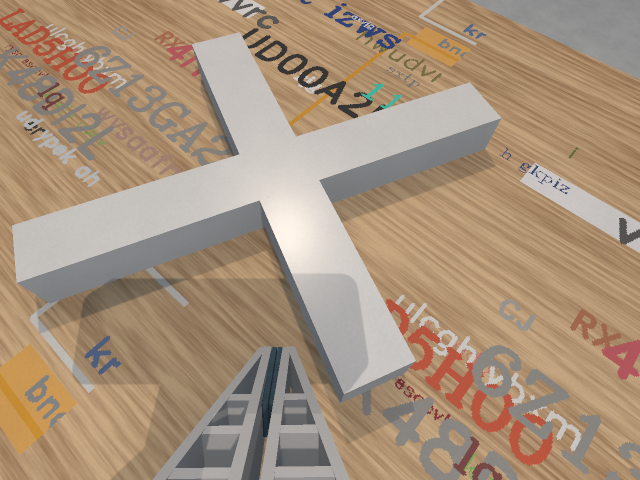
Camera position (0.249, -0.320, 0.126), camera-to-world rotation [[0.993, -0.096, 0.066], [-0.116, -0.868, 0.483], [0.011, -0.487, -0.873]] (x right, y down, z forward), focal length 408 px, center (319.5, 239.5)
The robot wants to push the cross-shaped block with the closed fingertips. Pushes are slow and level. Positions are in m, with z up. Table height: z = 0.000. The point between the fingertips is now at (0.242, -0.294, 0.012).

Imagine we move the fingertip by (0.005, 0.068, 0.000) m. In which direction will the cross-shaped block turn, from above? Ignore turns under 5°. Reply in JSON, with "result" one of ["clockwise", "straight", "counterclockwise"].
{"result": "straight"}

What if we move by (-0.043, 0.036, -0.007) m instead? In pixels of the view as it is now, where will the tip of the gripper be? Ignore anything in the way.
(138, 269)

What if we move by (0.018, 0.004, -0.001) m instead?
(339, 339)

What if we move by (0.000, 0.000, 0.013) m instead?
(273, 348)

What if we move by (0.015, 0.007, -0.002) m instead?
(328, 333)
